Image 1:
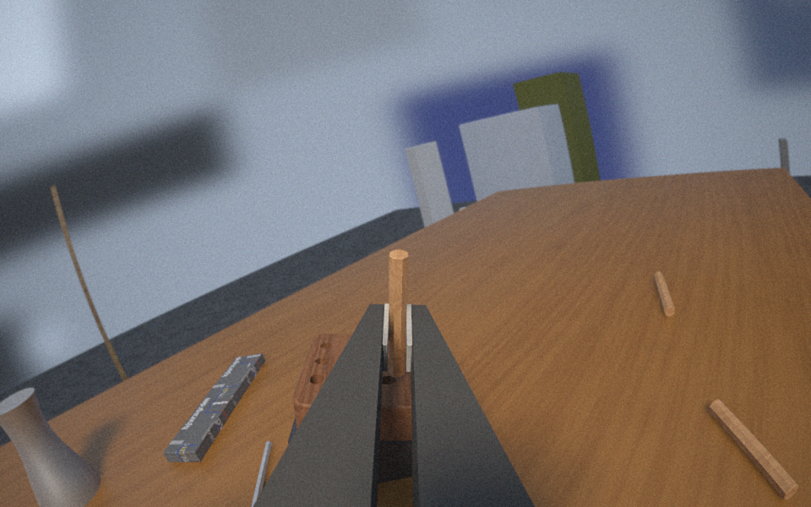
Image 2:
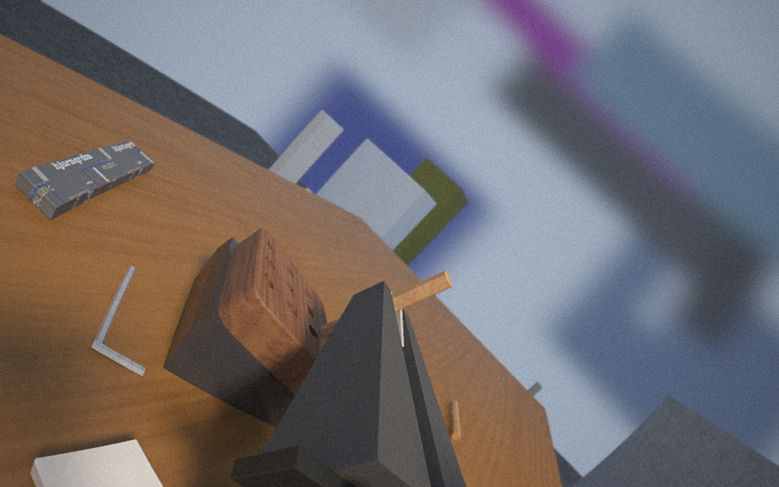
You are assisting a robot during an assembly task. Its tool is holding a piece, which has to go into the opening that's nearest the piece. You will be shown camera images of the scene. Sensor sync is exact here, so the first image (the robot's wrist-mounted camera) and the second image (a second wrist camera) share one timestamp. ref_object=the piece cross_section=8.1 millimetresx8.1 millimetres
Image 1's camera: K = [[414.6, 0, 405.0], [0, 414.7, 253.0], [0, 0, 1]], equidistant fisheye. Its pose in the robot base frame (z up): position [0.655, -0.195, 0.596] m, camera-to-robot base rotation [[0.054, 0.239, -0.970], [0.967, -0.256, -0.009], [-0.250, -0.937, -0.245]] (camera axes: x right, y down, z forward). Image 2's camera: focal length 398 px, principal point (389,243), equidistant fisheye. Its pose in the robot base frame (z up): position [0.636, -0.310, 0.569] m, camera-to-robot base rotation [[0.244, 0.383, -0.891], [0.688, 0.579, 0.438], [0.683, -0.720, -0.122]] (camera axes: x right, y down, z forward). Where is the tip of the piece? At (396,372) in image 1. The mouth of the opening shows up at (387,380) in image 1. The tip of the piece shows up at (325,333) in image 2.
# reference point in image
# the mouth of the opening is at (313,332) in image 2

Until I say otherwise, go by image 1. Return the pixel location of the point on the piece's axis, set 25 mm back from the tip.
(397,335)
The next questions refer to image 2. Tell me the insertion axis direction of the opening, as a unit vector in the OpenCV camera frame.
[-0.84, 0.54, 0.00]
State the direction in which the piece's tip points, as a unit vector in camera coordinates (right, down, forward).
[-0.87, 0.43, 0.23]
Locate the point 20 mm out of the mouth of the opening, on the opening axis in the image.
(345,312)
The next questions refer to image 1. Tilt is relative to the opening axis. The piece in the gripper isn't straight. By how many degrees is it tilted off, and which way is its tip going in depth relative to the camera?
14°, tip away from the camera
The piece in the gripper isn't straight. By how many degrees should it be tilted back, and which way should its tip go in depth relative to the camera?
14°, tip toward the camera
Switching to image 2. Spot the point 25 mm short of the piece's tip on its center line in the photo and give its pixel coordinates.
(366,315)
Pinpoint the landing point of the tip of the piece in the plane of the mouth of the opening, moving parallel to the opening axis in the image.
(318,337)
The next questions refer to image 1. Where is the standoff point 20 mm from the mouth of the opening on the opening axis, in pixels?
(387,346)
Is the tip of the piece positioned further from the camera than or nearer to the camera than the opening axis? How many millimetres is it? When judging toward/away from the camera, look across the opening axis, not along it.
1.1 mm further
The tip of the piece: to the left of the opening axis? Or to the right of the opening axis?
right
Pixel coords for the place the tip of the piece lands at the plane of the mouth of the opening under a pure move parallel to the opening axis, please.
(396,379)
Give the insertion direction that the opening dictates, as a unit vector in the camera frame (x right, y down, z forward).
[-0.02, 0.97, 0.24]
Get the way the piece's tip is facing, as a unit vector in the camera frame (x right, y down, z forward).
[-0.02, 0.88, 0.47]
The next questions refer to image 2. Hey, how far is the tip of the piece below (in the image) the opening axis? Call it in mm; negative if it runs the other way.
3.6
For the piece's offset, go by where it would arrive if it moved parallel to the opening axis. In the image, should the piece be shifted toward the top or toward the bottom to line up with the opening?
Toward the top
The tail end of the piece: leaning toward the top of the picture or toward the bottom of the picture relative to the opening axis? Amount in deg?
7 deg down
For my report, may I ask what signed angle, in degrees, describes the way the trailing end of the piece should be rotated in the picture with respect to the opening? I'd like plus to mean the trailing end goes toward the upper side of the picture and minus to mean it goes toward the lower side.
+7°
